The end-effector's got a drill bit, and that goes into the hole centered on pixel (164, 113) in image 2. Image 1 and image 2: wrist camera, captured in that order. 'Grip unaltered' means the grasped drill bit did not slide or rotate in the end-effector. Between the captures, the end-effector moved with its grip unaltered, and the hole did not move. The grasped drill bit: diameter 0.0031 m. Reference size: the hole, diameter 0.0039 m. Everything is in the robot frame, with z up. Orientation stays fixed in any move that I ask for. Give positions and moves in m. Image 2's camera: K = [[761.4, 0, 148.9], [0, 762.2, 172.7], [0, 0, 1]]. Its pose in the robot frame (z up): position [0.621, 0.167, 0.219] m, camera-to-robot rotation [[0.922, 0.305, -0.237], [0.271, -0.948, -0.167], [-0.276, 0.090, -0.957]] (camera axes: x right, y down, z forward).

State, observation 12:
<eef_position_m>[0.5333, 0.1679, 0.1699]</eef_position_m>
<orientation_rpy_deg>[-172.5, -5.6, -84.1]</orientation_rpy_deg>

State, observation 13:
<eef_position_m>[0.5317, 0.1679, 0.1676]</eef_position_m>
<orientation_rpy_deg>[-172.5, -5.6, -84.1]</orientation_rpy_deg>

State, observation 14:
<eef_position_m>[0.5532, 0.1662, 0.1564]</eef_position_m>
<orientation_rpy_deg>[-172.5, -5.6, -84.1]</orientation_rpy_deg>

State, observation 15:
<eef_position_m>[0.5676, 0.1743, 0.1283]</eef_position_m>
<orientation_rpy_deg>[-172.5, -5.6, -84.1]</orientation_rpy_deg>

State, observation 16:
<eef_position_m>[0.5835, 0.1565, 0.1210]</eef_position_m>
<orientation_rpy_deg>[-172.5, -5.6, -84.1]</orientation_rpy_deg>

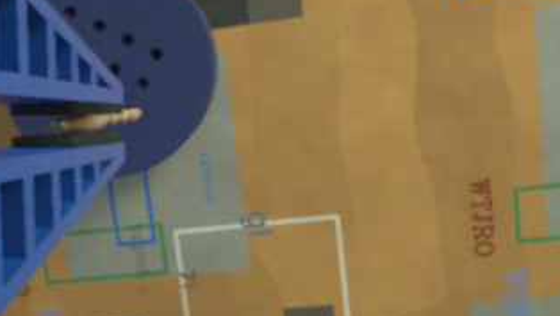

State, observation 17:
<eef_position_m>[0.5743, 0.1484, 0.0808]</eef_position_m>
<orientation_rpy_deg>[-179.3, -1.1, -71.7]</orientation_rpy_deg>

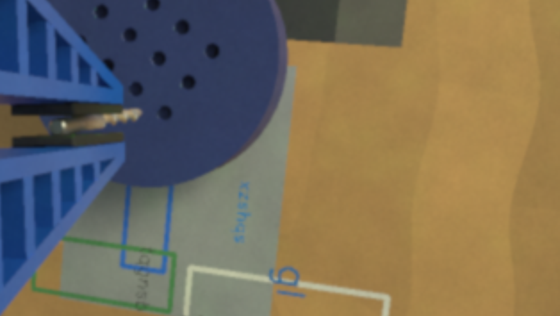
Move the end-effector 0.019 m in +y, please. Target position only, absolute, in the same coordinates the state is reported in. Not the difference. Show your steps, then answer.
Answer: Now at [0.5743, 0.1484, 0.0808]
Move by [0.0000, 0.0190, 0.0000]
x: 0.5743 + 0.0000 = 0.5743
y: 0.1484 + 0.0190 = 0.1674
z: 0.0808 + 0.0000 = 0.0808
Final answer: [0.5743, 0.1674, 0.0808]
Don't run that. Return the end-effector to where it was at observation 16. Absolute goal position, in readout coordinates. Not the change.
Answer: [0.5835, 0.1565, 0.1210]
